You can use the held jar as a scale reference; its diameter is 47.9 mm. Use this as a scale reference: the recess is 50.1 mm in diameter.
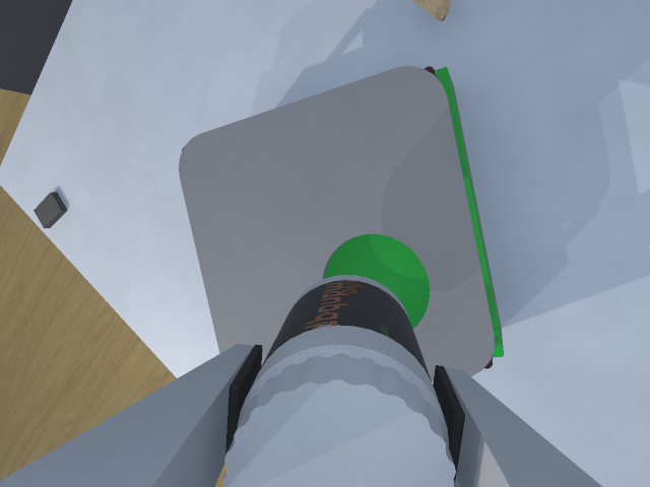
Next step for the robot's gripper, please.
Swing the held jar's back end 16.4 degrees left, pivoting on its leading end. Move the held jar 1.1 mm right and 10.4 mm up in the image. Then guide it straight in.
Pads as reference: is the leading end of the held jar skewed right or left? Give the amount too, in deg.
0.0 degrees
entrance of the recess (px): (373, 288)
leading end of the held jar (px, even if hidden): (348, 334)
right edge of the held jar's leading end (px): (405, 335)
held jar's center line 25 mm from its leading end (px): (346, 362)
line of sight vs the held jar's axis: 20.8 degrees
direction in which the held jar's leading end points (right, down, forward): [0.08, -0.15, 0.99]
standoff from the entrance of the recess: 34.3 mm
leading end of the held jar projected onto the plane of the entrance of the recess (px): (370, 310)
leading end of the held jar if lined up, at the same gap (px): (351, 308)
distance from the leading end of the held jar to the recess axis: 10.4 mm
